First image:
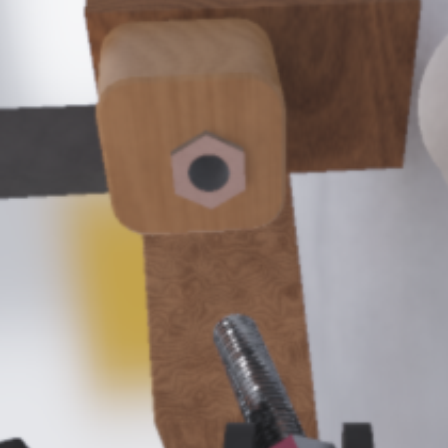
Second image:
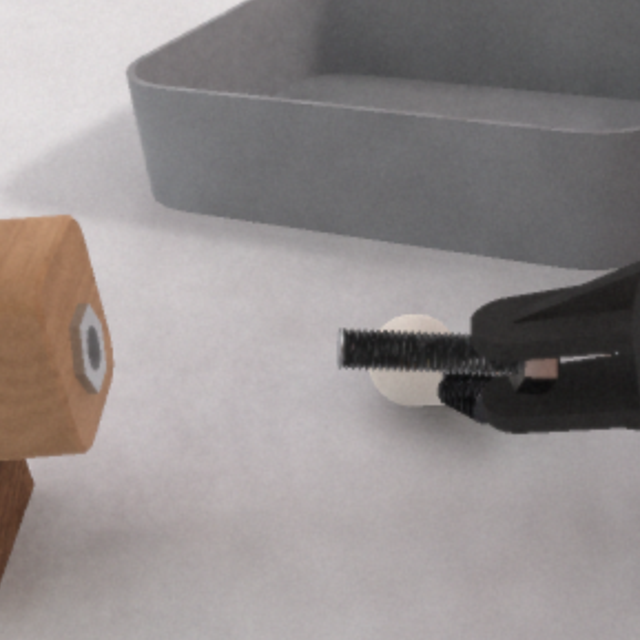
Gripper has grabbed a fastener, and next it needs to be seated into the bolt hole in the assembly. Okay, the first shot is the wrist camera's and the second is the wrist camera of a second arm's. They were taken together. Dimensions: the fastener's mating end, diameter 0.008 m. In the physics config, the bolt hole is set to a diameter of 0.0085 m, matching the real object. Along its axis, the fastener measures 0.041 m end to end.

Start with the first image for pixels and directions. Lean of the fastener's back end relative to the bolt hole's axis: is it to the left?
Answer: No

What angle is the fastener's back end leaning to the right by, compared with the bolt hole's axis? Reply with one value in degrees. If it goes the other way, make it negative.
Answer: 10
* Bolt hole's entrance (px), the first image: (209, 173)

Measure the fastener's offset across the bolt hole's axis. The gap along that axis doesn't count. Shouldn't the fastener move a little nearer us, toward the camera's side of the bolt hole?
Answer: Yes

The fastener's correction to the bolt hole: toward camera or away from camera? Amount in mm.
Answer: Toward camera, 4.0 mm.
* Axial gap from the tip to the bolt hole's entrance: 45.0 mm
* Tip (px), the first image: (234, 331)
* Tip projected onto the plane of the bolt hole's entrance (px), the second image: (92, 368)

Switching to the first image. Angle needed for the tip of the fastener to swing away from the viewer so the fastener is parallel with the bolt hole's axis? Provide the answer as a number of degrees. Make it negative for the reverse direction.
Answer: -3

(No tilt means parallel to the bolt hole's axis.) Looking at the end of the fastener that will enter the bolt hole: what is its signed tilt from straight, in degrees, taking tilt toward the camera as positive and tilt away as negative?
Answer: -3°
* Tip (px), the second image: (338, 348)
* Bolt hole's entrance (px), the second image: (93, 348)
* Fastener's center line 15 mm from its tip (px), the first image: (257, 386)
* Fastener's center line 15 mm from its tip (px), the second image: (418, 351)
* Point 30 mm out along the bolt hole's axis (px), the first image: (217, 261)

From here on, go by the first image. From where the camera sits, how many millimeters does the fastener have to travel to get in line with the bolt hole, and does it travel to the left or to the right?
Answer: 1.7 mm, to the left

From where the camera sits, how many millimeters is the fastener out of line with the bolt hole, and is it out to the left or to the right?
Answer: 1.7 mm, to the right
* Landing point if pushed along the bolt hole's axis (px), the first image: (219, 189)
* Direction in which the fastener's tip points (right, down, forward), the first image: [-0.30, -0.66, 0.69]
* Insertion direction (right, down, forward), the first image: [-0.12, -0.73, 0.67]

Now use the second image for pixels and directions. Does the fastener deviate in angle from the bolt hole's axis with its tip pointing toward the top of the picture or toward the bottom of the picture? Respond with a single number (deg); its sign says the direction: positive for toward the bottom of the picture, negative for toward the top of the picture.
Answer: -7

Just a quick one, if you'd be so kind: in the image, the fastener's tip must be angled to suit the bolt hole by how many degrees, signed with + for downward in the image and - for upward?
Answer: +7°
